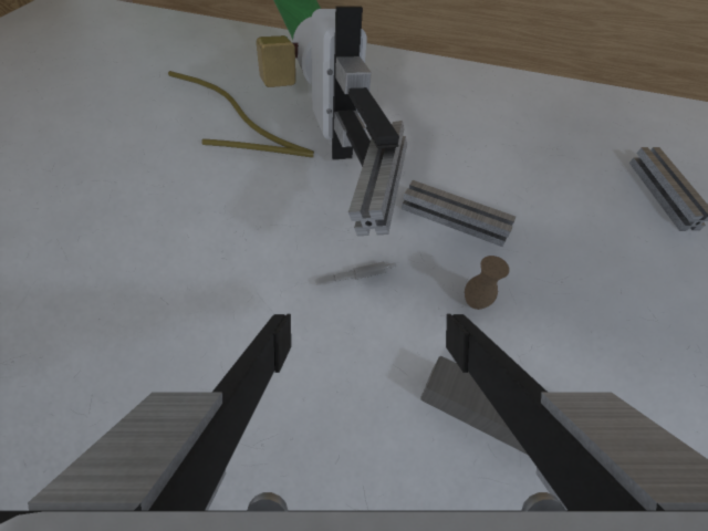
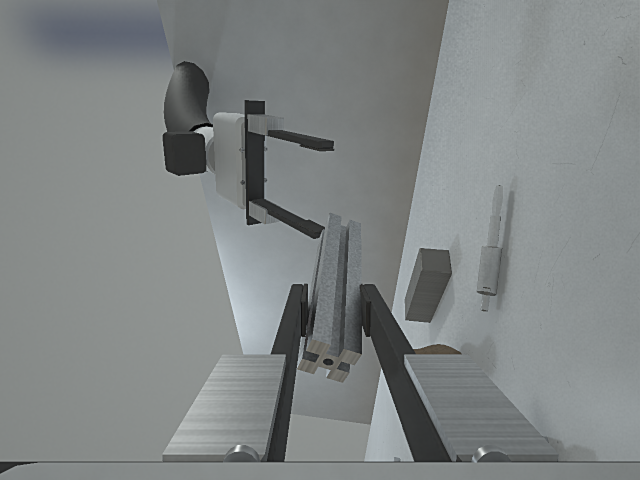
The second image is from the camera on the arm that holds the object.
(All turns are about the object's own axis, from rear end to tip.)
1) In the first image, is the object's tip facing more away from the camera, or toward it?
Toward

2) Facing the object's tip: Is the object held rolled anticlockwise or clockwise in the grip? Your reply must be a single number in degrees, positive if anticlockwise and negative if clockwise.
19
